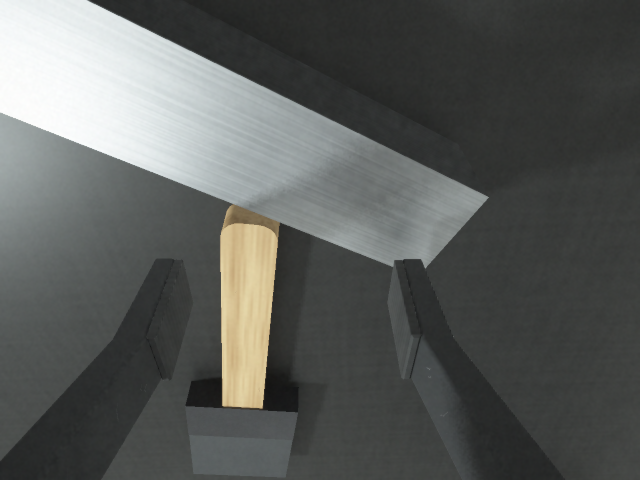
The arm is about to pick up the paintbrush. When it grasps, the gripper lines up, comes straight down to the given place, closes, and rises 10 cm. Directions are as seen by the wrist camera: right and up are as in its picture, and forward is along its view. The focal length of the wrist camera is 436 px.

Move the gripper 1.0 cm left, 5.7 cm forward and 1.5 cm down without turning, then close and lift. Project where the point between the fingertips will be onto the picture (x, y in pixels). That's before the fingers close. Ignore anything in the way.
(275, 305)

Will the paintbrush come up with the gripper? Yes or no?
Yes

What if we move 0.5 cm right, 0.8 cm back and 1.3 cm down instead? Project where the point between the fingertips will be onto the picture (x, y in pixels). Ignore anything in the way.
(308, 338)

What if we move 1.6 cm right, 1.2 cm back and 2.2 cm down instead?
(358, 383)

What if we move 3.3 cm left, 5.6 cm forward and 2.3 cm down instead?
(214, 326)

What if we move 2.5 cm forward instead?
(295, 273)

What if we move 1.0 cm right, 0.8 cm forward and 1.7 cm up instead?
(327, 217)
